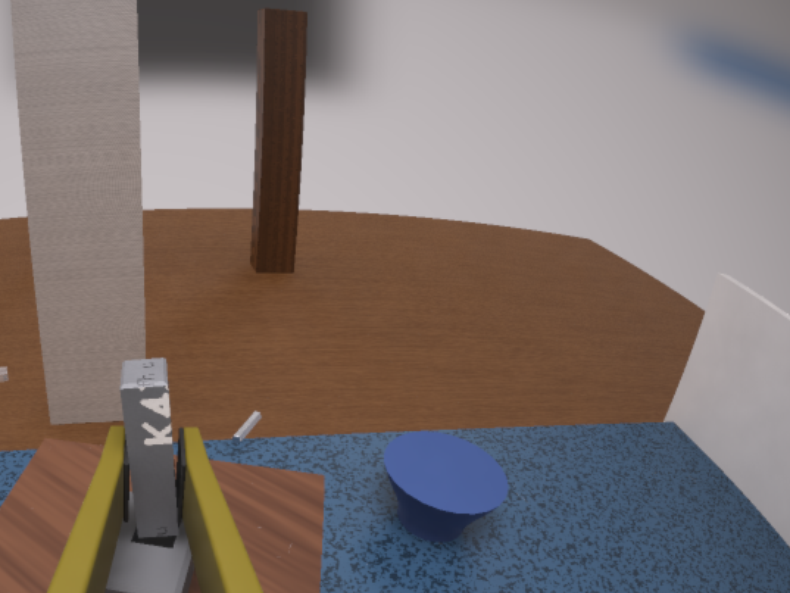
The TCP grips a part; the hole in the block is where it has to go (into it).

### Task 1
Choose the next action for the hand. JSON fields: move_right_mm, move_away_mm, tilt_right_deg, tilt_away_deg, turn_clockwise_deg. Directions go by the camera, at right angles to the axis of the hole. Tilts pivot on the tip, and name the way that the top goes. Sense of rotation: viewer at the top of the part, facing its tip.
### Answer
{"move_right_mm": -0.2, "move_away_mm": 0.1, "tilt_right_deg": 4, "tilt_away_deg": -2, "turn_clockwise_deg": 14}
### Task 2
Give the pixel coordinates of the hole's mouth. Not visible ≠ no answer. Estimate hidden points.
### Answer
(157, 526)
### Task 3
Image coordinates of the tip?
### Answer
(158, 521)
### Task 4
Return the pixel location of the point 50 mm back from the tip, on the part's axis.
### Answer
(144, 375)
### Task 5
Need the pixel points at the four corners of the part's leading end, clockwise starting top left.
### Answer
(142, 508), (174, 506), (175, 535), (141, 537)
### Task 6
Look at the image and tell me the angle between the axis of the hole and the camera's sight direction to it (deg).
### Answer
47.0 degrees
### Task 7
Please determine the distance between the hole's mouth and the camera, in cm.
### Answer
19.1 cm
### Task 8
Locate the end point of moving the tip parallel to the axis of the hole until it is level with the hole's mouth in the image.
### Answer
(158, 527)
